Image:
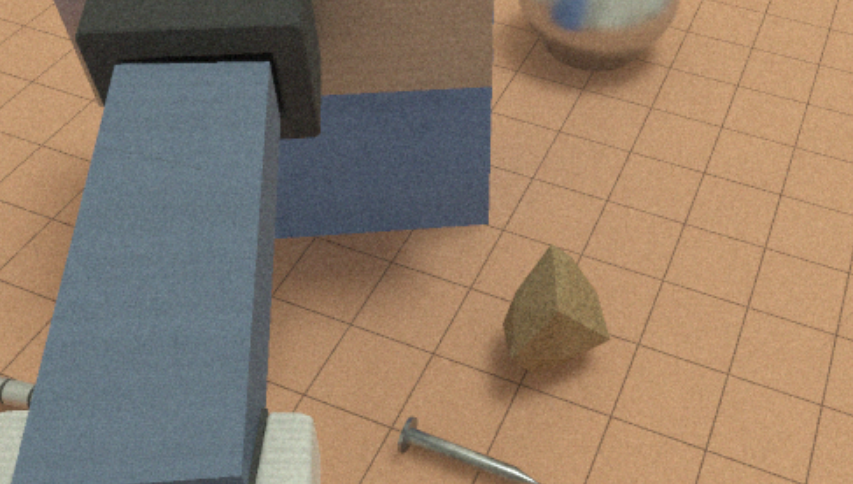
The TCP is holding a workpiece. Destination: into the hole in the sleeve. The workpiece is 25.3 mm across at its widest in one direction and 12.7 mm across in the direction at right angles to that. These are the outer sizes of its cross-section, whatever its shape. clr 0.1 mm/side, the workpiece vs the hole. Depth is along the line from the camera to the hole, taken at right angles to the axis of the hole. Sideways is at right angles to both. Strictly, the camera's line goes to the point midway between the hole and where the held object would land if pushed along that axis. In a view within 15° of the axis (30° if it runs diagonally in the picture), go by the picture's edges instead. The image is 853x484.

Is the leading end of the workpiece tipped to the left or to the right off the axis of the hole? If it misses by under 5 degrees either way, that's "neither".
neither

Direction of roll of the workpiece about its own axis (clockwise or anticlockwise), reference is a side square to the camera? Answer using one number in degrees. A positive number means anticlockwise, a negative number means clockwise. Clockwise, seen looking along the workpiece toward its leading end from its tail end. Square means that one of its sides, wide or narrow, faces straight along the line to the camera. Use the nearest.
18

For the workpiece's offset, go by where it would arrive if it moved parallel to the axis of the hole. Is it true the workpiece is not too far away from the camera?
Yes

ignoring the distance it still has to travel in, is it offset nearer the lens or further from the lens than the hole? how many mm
nearer the lens, 1.6 mm

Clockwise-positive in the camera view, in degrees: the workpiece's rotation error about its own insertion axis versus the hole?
2°

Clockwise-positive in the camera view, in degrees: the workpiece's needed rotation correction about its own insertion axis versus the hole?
-2°

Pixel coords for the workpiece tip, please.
(201,94)

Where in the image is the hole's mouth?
(206,89)

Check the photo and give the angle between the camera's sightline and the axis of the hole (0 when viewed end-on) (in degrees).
38 degrees

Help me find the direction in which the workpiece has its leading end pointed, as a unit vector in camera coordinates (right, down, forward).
[-0.12, -0.80, 0.59]

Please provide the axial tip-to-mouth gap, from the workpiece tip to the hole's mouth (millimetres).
3.7 mm

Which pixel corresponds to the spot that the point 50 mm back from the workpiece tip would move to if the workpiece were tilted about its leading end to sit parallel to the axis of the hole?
(169,316)

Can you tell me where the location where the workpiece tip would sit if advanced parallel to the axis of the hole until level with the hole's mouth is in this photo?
(203,81)
